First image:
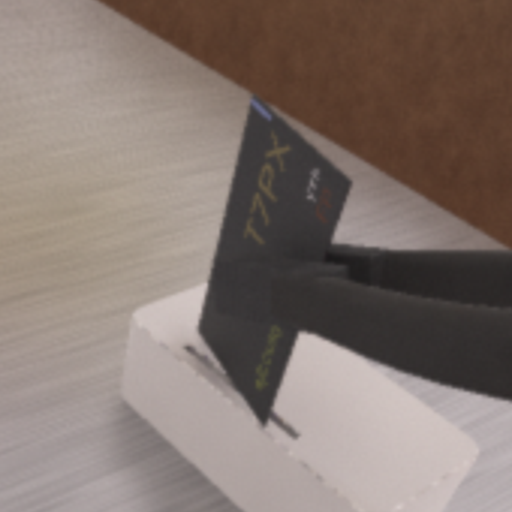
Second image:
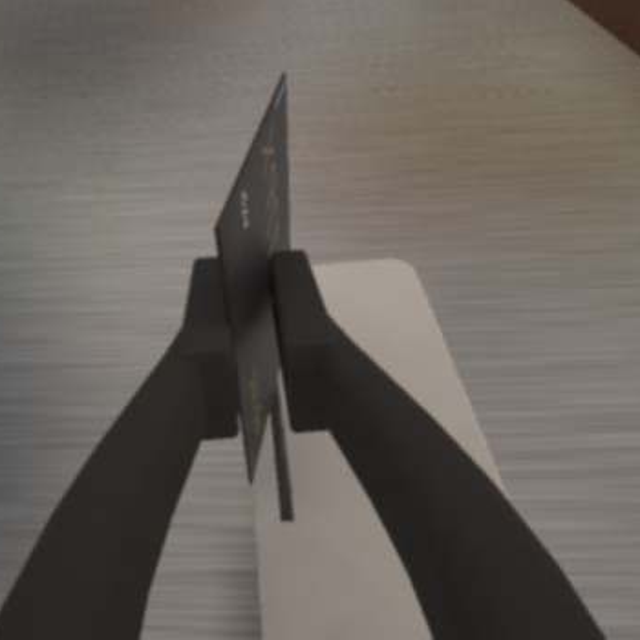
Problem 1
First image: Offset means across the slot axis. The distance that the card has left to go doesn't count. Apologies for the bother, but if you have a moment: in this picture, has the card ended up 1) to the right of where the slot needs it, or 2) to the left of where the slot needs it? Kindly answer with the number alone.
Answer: 2
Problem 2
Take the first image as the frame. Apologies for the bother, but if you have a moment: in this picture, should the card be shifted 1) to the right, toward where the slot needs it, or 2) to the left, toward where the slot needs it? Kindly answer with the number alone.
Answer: 1
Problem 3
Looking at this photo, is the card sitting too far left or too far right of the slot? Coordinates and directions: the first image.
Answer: It's sitting too far left.
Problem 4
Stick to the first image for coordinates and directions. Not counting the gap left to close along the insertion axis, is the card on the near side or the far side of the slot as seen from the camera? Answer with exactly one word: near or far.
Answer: far
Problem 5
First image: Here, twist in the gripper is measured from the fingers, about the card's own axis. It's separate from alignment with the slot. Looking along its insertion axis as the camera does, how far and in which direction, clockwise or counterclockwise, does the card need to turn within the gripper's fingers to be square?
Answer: It needs to turn 17° counterclockwise in the fingers.
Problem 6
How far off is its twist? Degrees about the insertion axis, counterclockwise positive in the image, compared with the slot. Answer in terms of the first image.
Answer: -17
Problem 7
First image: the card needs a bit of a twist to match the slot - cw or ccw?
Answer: ccw
